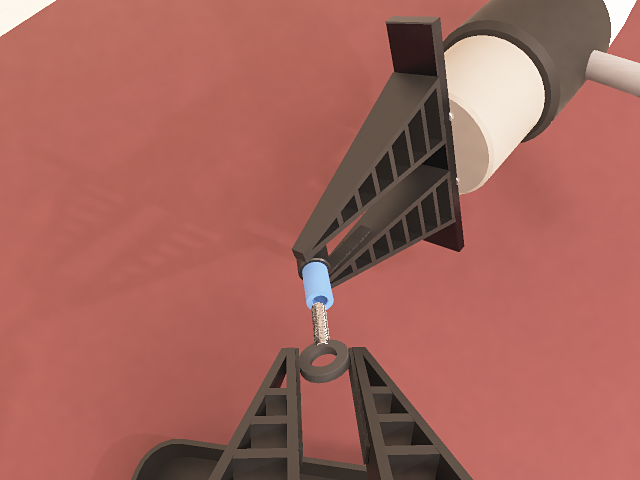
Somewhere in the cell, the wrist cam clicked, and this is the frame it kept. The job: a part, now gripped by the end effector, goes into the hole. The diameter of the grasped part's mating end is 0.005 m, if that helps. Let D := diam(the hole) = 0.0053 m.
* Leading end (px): x=318, y=308
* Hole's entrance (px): x=320, y=301
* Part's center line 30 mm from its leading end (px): x=324, y=367
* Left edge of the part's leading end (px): x=311, y=309
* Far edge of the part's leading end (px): x=319, y=313
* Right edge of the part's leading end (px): x=325, y=307
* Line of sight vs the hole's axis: 45°
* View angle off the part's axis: 35°
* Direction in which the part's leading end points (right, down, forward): [-0.05, -0.46, 0.89]
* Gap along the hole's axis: 5.8 mm
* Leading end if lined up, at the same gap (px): x=322, y=313
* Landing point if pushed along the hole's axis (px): x=316, y=296
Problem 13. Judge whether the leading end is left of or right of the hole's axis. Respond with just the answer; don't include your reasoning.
Left
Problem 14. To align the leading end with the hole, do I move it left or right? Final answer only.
Right
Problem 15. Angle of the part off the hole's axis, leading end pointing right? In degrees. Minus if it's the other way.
2
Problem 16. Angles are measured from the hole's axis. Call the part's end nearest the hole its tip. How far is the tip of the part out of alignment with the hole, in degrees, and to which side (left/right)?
2 degrees, right
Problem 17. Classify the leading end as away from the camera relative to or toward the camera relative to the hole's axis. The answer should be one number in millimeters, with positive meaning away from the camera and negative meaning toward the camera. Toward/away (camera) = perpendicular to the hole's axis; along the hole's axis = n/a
-2.9
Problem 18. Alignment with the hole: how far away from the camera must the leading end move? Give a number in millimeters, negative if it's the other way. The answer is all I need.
2.9
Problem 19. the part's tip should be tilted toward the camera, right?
yes
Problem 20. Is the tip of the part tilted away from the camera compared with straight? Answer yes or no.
yes
